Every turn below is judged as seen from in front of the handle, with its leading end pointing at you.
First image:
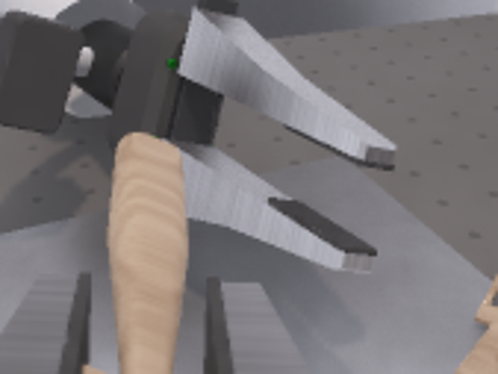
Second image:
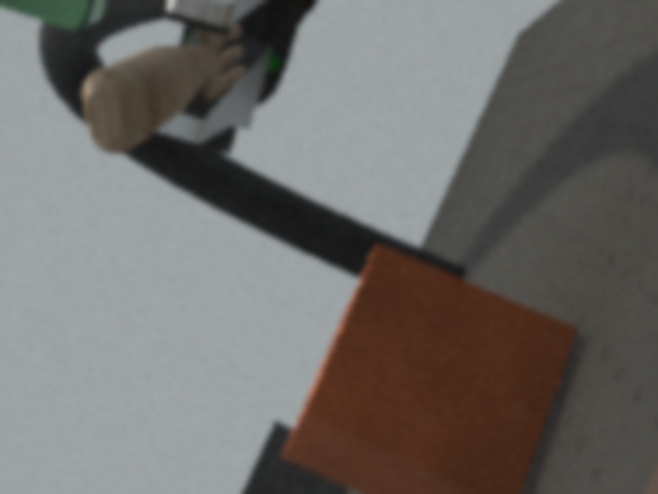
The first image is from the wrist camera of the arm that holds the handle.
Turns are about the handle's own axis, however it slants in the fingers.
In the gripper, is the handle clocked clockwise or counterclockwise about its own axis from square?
Counterclockwise

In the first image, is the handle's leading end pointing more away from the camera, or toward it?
Away

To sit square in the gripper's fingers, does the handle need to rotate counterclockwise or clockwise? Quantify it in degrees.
Clockwise, 21°
